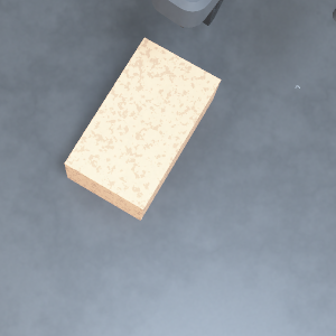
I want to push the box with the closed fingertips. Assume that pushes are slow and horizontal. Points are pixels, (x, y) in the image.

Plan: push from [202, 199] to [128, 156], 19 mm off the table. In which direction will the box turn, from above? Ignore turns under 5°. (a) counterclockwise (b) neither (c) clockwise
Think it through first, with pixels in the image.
In the image, it goes mostly left.
The center of mass is at [142, 129].
The push's line passes below the center of mass.
Pushing left, below the center of mass, turns it clockwise.
Answer: c
